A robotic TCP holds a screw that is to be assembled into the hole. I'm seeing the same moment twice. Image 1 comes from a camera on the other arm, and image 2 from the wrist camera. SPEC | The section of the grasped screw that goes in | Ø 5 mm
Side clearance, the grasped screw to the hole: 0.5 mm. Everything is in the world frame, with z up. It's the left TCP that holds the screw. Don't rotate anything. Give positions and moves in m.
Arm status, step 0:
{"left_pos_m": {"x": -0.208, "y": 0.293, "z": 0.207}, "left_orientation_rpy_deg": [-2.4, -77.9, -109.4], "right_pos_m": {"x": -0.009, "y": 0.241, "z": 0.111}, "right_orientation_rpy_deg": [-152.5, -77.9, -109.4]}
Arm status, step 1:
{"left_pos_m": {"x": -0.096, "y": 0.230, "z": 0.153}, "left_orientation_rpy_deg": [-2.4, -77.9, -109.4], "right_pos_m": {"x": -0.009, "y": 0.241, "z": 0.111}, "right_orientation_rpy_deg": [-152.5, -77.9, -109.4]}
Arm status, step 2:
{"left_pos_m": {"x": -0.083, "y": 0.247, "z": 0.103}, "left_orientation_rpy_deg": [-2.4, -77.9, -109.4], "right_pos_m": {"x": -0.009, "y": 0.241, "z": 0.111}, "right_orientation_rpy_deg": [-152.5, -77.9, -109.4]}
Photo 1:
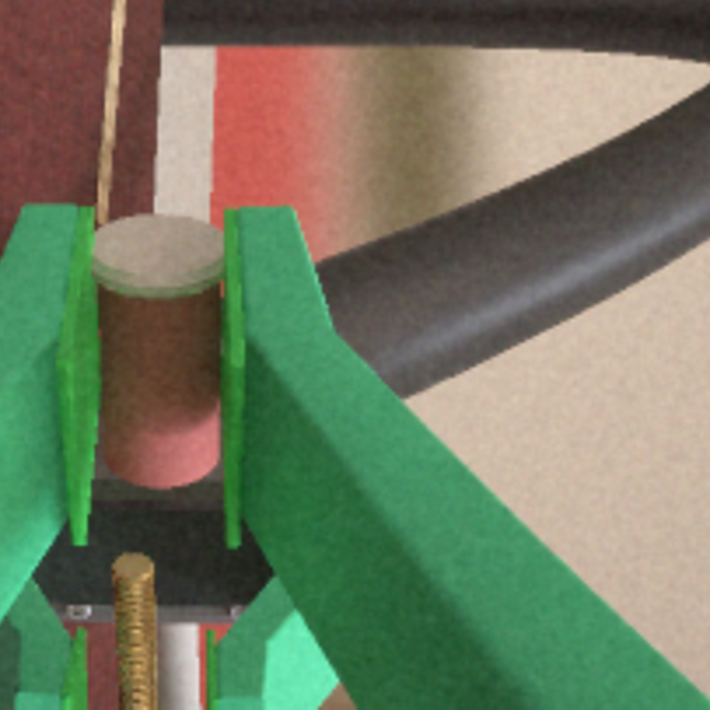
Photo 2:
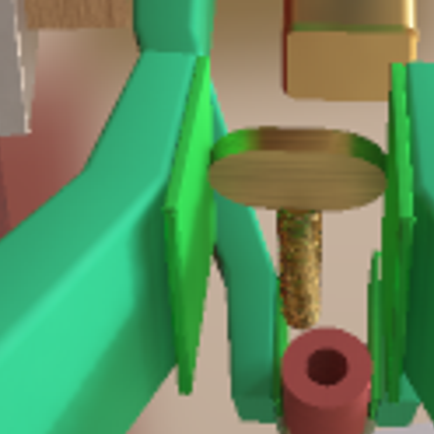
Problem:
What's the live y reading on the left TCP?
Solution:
0.247
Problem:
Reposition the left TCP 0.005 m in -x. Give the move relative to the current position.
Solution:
{"x": -0.005, "y": 0.000, "z": 0.000}
